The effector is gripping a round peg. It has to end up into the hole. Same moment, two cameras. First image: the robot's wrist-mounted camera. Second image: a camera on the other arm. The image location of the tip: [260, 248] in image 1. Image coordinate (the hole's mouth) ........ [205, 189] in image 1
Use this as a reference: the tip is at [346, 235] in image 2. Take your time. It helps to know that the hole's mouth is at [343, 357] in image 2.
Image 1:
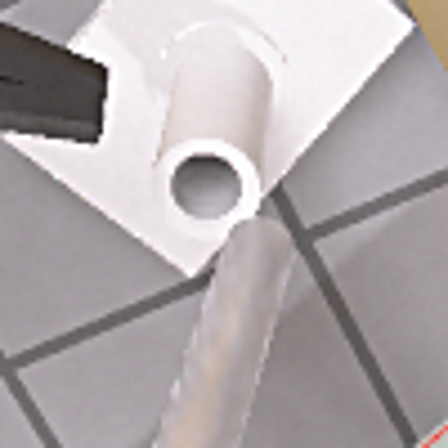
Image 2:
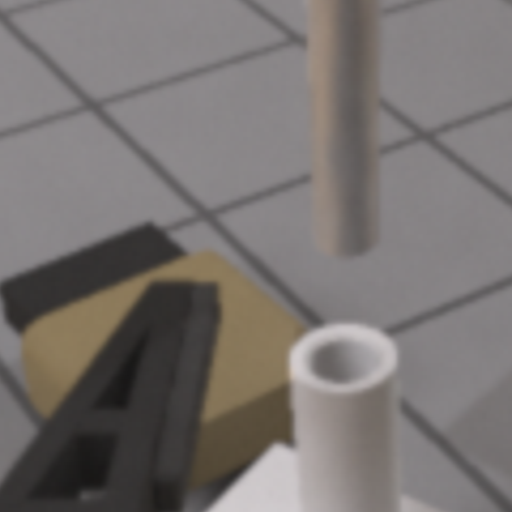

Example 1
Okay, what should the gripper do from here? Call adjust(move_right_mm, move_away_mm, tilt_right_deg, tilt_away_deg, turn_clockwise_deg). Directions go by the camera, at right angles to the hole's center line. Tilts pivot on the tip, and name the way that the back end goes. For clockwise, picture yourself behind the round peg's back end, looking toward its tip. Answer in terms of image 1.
adjust(-6.2, -0.4, 5, -2, 0)
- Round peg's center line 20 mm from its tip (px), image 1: [229, 343]
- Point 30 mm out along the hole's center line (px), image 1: [183, 320]
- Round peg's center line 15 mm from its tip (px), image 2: [345, 118]
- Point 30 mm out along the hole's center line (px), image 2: [331, 109]
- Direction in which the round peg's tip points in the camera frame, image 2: [-0.03, 0.78, 0.62]
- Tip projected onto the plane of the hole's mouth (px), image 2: [350, 320]
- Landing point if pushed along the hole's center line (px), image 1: [265, 202]
